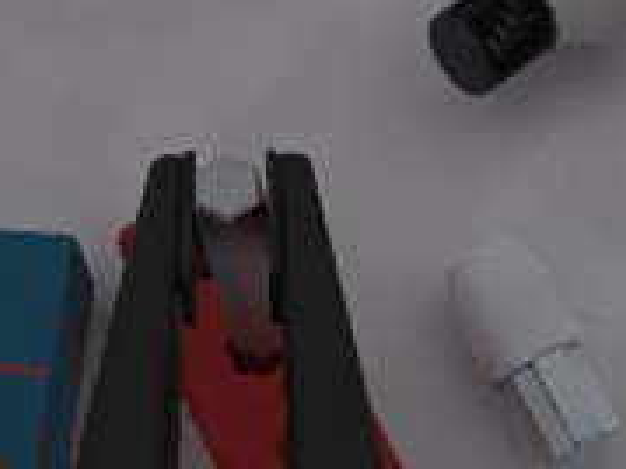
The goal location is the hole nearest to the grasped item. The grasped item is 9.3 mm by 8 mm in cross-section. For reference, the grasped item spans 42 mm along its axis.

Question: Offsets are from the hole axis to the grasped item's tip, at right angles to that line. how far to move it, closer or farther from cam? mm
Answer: closer, 1 mm

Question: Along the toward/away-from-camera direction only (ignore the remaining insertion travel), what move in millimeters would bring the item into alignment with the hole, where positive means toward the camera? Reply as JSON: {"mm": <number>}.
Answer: {"mm": 1}

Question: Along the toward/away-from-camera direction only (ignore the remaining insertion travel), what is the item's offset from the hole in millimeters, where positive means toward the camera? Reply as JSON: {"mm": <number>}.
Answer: {"mm": -1}

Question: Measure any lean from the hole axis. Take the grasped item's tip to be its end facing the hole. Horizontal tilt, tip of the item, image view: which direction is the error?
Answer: Right

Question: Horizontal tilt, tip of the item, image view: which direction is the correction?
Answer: Left

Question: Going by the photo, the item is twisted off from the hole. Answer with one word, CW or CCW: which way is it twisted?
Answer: CW

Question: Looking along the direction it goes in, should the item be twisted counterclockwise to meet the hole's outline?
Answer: Yes.

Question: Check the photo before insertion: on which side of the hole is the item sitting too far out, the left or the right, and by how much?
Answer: The right, 1 mm

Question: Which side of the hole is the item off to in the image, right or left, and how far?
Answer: Right, 1 mm
